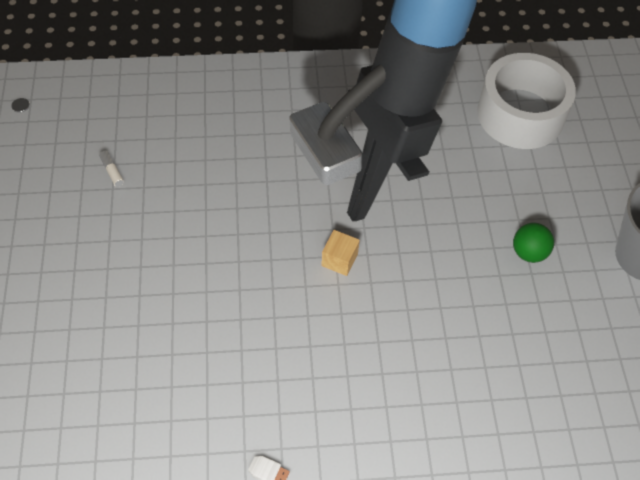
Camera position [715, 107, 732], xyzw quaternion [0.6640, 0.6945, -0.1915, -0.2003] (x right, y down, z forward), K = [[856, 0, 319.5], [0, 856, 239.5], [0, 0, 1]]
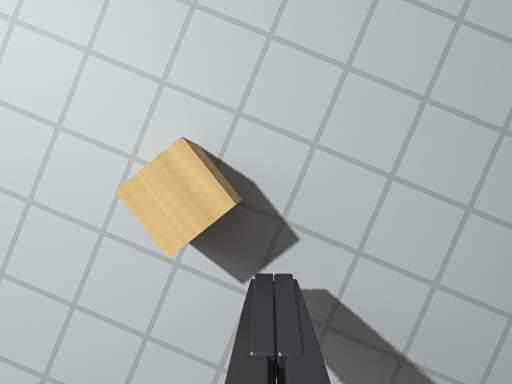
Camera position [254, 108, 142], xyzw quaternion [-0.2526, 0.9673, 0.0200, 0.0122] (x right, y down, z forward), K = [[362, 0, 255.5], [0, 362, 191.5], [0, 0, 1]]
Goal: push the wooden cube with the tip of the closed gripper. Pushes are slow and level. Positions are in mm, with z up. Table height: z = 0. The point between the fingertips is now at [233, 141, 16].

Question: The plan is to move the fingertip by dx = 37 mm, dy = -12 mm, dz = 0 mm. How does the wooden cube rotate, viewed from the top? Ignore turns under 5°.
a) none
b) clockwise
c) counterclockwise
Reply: a

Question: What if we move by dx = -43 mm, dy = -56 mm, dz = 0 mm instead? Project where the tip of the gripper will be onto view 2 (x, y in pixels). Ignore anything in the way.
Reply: [464, 214]
